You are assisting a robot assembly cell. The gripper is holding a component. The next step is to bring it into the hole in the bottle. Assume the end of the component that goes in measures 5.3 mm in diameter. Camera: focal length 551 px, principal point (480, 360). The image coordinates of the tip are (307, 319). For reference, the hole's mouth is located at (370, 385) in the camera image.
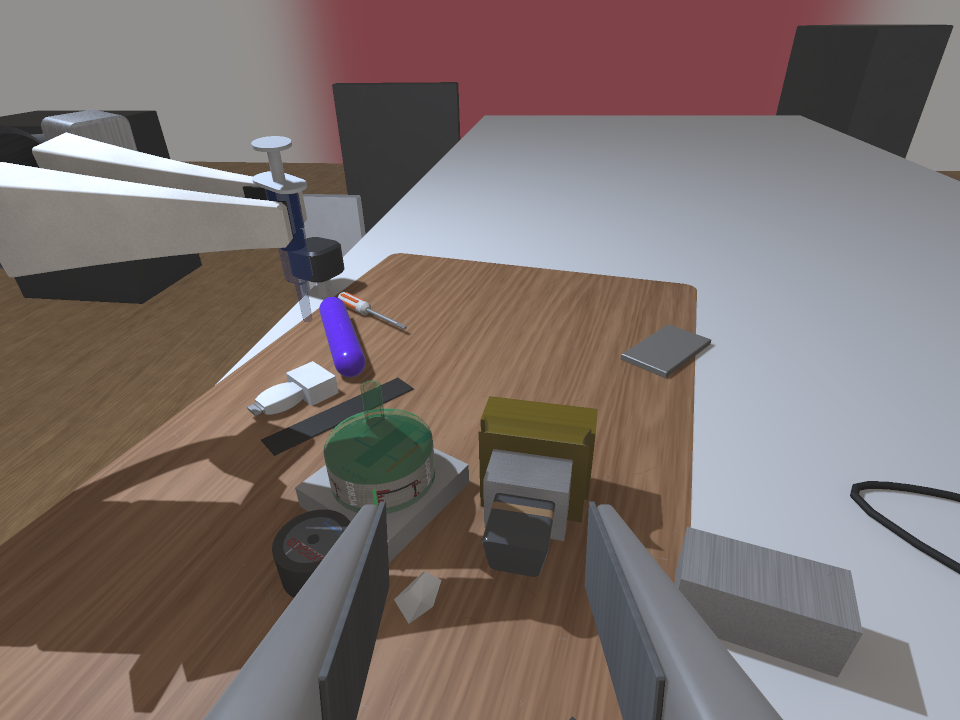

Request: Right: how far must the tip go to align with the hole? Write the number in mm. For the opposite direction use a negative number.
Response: 23.3
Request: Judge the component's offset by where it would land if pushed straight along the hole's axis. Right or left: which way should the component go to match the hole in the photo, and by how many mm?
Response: Right, 23.3 mm
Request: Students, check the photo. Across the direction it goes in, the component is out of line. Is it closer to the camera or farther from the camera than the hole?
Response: Farther
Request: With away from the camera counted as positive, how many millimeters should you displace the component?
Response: -20.8 mm
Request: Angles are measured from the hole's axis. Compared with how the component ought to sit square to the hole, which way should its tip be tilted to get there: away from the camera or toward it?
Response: Toward it
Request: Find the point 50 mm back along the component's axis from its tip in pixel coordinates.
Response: (287, 221)
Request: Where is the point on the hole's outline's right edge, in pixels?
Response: (377, 383)
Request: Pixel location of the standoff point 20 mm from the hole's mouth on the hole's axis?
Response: (364, 349)
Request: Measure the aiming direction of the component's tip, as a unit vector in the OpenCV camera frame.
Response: [-0.02, 0.78, 0.62]
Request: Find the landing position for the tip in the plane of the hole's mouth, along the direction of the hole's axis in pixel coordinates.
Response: (318, 371)
